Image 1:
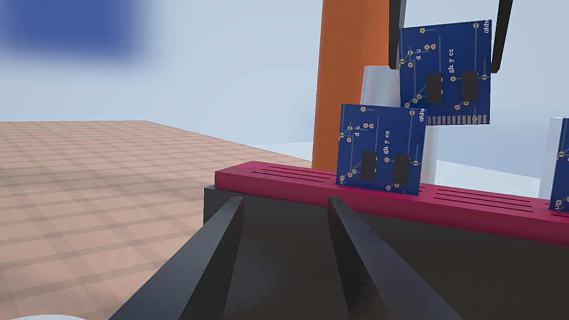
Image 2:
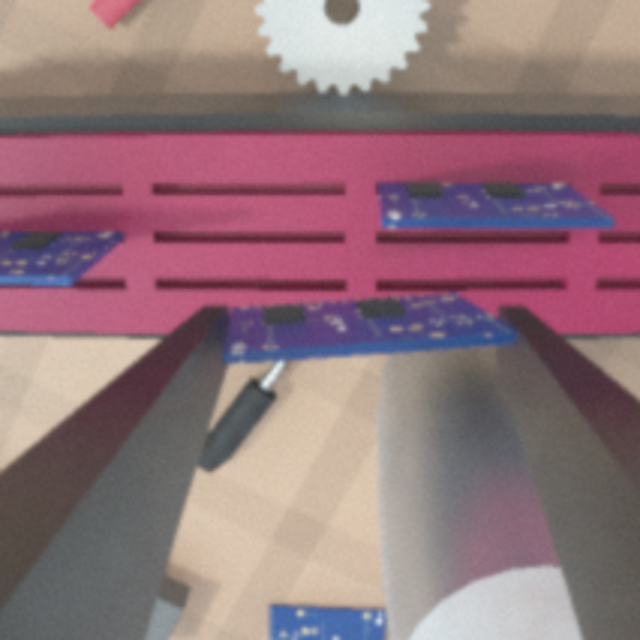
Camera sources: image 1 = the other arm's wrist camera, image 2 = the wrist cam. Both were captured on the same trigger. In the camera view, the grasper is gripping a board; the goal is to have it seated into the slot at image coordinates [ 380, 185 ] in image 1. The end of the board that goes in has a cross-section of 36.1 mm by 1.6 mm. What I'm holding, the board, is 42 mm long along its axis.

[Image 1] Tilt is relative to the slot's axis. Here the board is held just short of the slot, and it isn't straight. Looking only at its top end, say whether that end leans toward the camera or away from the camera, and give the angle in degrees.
Toward the camera, 6°
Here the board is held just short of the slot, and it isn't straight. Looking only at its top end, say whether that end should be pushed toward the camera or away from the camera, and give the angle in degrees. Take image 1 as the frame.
Away from the camera, 6°
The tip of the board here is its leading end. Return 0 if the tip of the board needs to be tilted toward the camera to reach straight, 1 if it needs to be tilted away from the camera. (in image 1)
0
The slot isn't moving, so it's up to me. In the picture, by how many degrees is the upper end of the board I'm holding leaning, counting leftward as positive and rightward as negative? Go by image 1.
7°
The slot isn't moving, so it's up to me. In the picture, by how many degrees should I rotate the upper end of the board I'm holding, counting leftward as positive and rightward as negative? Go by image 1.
-7°
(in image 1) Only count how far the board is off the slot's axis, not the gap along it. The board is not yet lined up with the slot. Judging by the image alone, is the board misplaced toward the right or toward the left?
Toward the right
